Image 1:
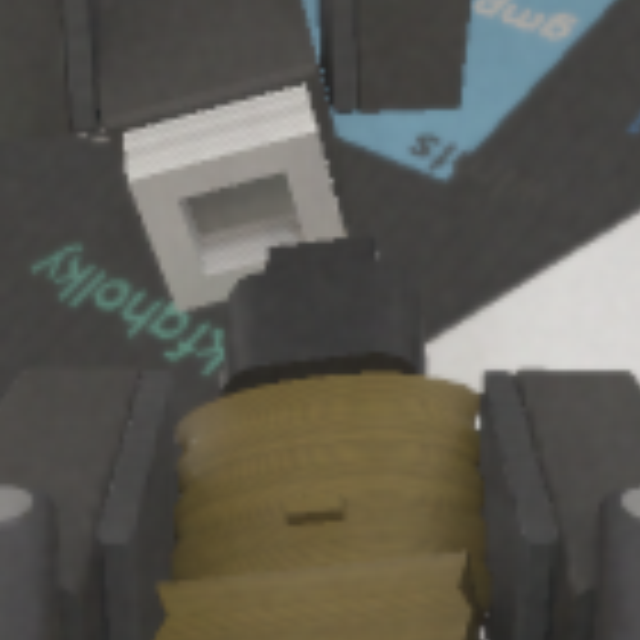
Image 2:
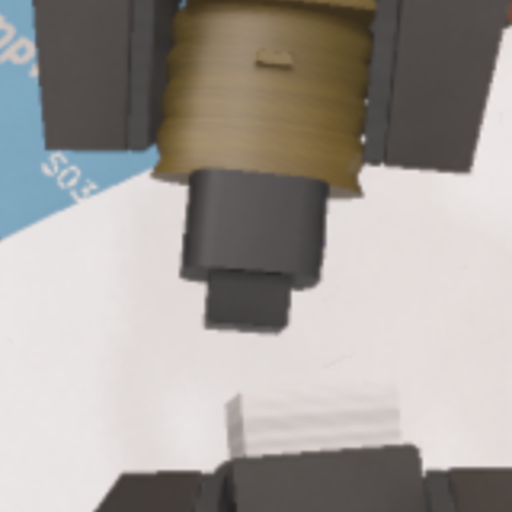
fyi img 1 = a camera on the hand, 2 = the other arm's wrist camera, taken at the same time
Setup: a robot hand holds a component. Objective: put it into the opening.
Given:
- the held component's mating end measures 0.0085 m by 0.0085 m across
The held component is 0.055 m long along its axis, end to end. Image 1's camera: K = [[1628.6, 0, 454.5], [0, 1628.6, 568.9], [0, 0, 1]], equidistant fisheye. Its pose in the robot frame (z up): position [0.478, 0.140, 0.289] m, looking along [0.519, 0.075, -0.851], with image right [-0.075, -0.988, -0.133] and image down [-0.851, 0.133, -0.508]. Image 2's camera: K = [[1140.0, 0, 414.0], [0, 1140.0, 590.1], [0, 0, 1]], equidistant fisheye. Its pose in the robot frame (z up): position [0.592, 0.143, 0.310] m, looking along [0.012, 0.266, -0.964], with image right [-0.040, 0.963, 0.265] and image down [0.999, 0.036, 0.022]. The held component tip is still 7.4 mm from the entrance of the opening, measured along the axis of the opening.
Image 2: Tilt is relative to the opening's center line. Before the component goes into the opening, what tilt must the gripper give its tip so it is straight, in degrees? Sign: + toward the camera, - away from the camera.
+2°
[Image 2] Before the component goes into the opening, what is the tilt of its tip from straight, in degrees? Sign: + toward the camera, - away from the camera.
-2°
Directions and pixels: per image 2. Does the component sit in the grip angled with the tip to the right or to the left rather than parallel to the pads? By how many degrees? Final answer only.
0 deg
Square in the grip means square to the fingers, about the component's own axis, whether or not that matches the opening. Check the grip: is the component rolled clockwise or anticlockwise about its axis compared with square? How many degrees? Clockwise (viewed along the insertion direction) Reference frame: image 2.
Anticlockwise, 10 deg
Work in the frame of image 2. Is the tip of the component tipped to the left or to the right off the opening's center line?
Left
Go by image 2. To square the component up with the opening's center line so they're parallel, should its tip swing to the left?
No
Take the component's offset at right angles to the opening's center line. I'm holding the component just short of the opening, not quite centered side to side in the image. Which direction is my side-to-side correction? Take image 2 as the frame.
Rightward.
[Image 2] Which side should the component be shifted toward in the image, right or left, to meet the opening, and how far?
Right, 6.0 mm
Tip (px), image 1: (328, 277)
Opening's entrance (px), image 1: (243, 225)
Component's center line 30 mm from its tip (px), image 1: (327, 571)
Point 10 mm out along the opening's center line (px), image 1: (258, 307)
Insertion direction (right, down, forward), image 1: [-0.20, -0.79, 0.57]
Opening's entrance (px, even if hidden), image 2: (306, 392)
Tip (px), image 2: (244, 328)
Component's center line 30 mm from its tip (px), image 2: (270, 61)
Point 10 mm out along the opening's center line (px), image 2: (299, 299)
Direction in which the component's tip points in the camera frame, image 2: [-0.08, 0.99, 0.12]
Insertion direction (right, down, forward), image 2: [0.08, 0.99, 0.11]
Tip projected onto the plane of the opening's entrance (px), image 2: (249, 397)
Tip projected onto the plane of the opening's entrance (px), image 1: (315, 218)
